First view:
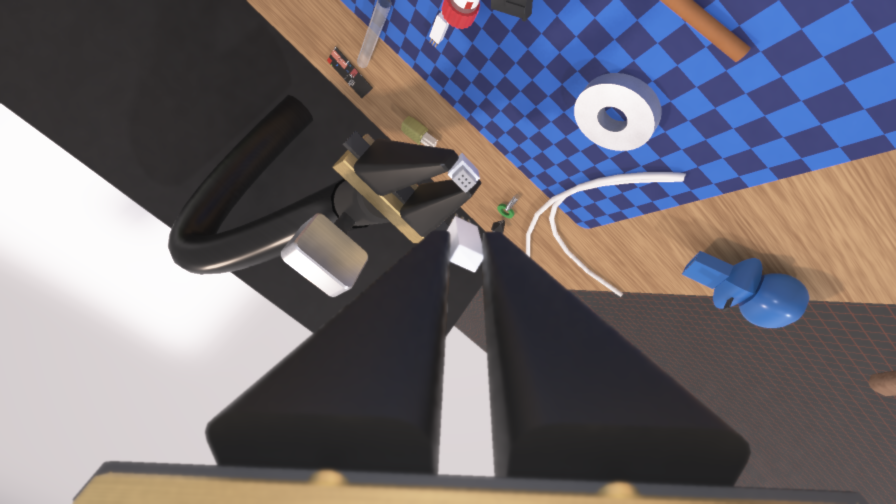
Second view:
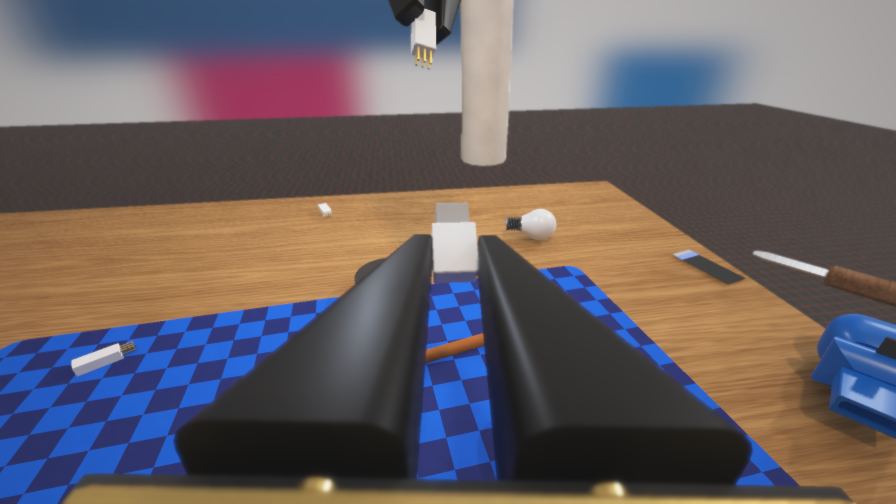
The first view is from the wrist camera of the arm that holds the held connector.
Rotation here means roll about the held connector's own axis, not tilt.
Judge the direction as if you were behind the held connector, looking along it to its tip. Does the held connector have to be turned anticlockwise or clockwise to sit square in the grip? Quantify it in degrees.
27° anticlockwise
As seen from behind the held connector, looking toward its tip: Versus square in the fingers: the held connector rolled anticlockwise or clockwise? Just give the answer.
clockwise
